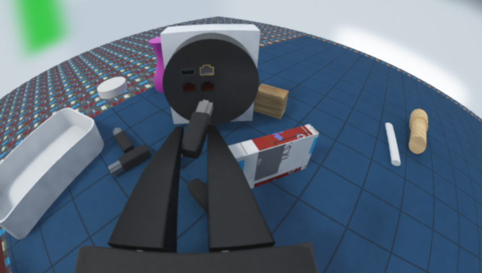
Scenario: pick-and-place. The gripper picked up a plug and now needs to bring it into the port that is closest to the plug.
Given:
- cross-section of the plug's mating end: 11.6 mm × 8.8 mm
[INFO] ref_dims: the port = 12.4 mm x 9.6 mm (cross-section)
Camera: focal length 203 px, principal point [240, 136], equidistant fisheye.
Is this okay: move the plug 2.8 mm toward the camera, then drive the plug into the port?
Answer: Not yet. That move goes the wrong way. Swing the plug's back end 13.6° right and 15.6° toward the camera, pivoting on its leading end. Shift the plug 2.8 mm away from the camera. Then guide it straight in.
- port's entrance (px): [207, 87]
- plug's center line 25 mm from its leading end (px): [198, 126]
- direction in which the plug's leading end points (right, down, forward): [0.15, -0.81, 0.57]
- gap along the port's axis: 37.7 mm
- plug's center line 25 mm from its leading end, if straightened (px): [206, 121]
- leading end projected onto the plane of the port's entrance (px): [207, 84]
